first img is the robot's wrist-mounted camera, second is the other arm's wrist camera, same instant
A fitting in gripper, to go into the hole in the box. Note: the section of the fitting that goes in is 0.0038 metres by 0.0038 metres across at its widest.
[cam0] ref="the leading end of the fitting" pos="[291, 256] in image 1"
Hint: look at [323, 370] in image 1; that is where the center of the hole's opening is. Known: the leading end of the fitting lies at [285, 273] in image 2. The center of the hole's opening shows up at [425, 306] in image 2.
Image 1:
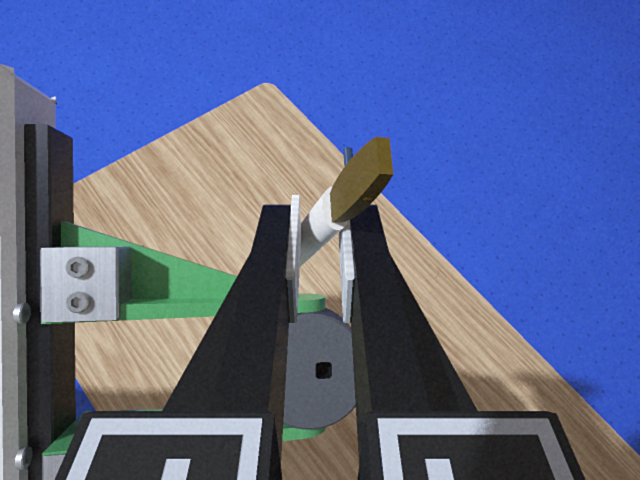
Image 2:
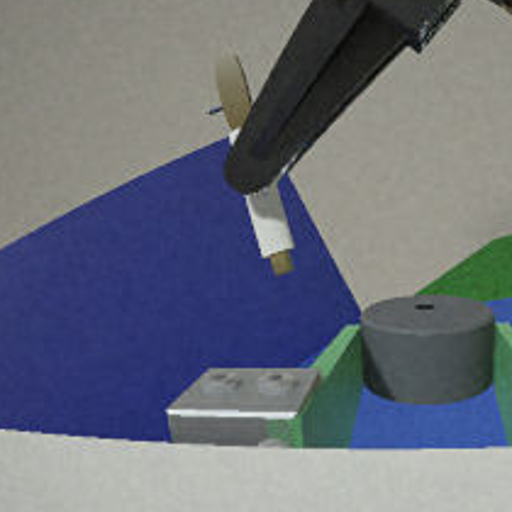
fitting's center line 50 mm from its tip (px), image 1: [377, 162]
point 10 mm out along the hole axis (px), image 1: [328, 383]
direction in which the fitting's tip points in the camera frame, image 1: [-0.28, 0.27, 0.92]
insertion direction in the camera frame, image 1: [-0.09, -0.01, 1.00]
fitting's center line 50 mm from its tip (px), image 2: [227, 64]
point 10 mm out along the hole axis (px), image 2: [424, 263]
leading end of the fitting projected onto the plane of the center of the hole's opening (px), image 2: [288, 319]
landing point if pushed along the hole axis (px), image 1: [290, 254]
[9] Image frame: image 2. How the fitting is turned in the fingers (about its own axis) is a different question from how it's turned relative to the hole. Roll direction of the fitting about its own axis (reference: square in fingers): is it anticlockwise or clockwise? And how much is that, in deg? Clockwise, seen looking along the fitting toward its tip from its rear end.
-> anticlockwise, 3°
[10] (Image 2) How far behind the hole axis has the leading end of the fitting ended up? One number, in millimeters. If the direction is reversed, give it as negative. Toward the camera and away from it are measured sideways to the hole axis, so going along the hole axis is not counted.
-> -4.5
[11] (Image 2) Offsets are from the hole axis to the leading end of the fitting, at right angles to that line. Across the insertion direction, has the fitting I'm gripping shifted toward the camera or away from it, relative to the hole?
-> It has shifted toward the camera.
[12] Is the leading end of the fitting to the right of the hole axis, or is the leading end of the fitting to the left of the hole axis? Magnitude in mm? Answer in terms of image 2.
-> left, 30.4 mm
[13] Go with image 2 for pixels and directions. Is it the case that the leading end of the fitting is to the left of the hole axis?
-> yes
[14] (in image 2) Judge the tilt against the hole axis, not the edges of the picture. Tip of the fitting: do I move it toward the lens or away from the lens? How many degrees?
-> Away from the lens, 13°
